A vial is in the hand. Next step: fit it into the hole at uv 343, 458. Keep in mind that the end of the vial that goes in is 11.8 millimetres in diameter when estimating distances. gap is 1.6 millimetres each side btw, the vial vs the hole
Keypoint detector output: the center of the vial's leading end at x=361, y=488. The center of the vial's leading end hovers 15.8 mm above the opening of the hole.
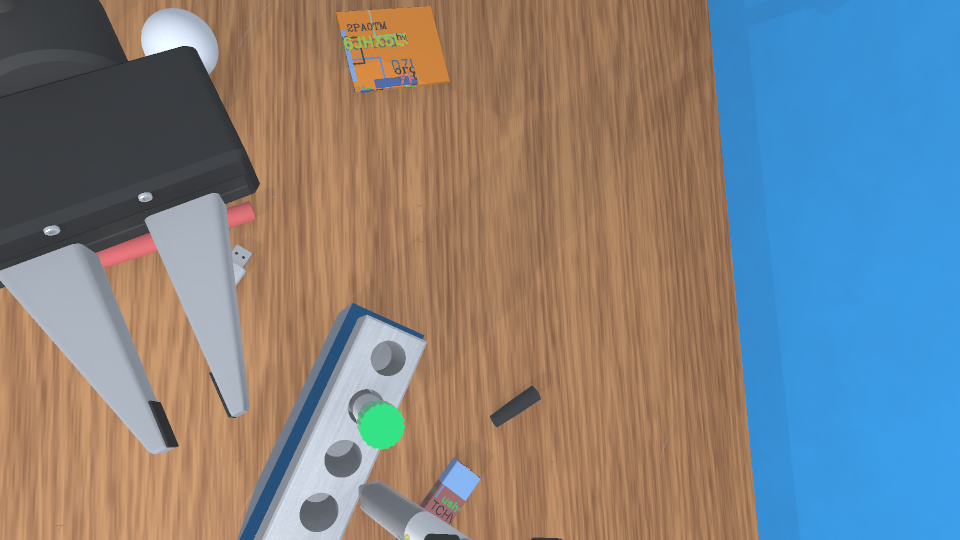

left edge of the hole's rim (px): x=324, y=459
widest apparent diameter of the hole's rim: 39 px
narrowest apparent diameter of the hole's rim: 36 px
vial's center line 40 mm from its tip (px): x=414, y=526
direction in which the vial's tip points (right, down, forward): [-0.59, 0.02, 0.81]
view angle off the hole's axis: 13°
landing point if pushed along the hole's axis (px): x=358, y=477

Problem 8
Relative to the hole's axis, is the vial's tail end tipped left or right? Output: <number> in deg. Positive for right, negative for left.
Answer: +19

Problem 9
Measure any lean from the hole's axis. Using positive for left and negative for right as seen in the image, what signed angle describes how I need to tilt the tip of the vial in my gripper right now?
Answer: -19°

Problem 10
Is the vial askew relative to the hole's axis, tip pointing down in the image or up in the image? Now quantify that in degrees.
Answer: up, 4°

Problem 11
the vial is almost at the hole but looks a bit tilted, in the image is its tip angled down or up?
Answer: its tip is angled up.

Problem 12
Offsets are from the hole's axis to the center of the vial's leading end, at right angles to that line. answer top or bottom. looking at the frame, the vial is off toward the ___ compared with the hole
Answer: bottom

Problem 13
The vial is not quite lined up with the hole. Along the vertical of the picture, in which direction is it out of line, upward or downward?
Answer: Downward
